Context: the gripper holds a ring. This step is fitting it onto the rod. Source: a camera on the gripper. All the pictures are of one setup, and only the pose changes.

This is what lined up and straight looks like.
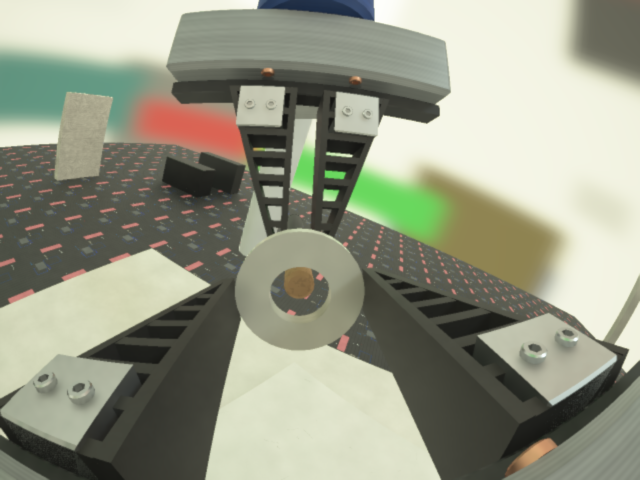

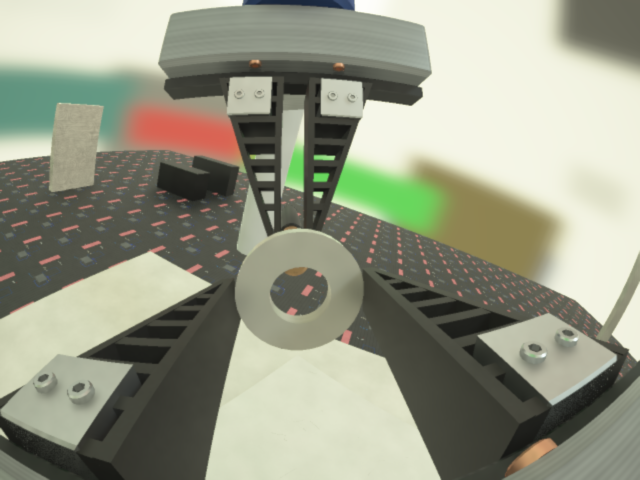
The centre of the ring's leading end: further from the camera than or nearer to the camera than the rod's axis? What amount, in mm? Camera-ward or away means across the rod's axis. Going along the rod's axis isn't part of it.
further, 6.6 mm
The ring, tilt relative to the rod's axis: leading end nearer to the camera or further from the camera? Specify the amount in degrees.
nearer, 1°
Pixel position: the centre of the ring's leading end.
(299, 289)
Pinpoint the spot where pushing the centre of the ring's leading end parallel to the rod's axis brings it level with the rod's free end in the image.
(297, 280)

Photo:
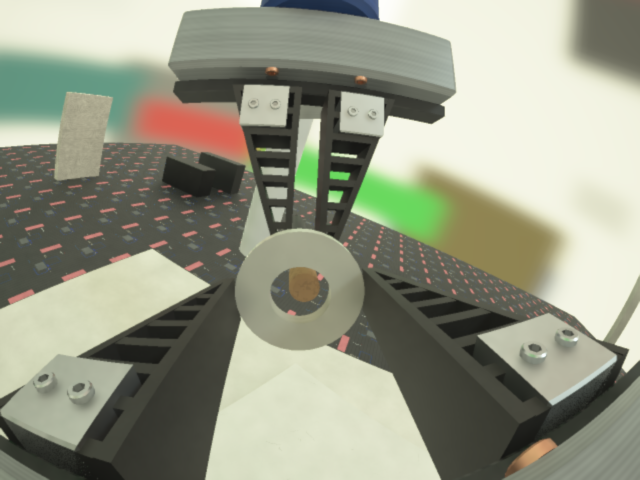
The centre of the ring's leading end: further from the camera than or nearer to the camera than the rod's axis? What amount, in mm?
nearer, 0.5 mm
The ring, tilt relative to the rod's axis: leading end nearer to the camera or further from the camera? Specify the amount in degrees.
0°
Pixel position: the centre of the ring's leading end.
(299, 289)
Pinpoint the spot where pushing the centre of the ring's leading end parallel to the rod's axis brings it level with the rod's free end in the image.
(299, 288)

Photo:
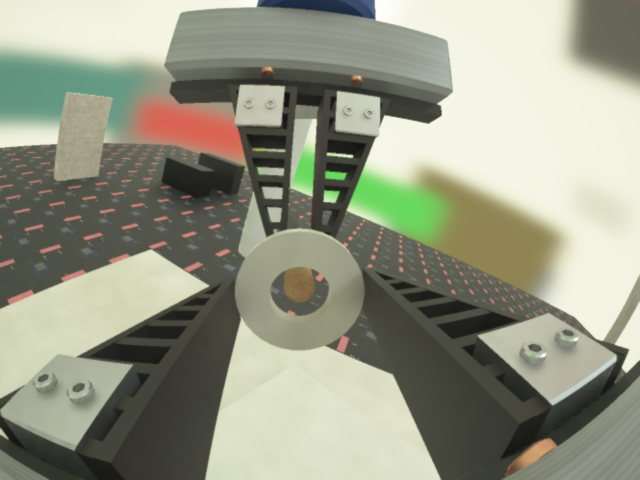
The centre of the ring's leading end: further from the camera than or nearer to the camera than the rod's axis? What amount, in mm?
nearer, 0.3 mm
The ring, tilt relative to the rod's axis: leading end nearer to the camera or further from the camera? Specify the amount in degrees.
0°
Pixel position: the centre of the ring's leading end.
(299, 289)
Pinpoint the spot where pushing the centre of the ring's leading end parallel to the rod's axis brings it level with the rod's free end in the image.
(299, 288)

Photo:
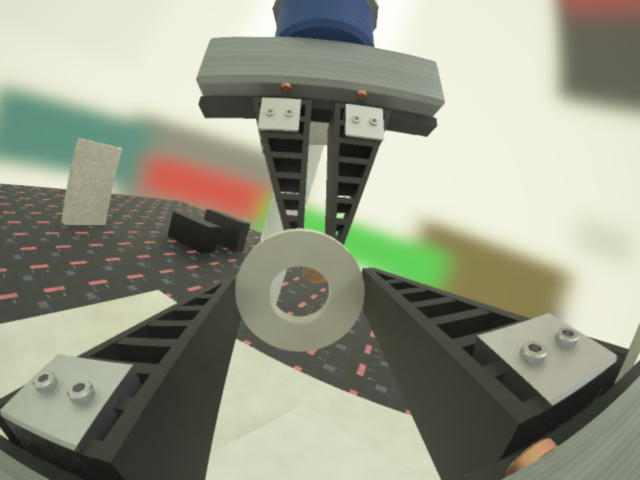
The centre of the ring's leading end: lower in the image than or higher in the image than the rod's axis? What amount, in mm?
lower, 6.5 mm
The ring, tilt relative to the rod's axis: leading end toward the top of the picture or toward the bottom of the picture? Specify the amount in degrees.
up, 10°
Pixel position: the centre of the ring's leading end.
(299, 290)
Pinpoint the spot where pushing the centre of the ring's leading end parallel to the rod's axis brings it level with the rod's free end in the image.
(299, 288)

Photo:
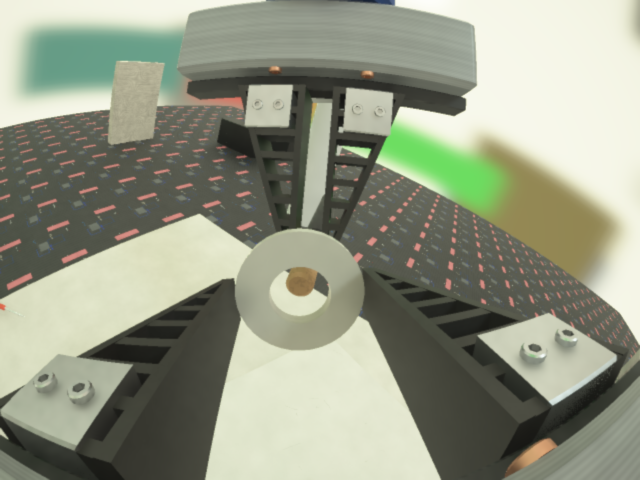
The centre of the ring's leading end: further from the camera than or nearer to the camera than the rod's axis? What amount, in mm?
nearer, 3.9 mm
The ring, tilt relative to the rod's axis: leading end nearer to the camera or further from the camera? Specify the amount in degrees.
further, 11°
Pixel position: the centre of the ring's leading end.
(299, 289)
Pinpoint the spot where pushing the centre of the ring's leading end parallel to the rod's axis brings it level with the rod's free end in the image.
(303, 277)
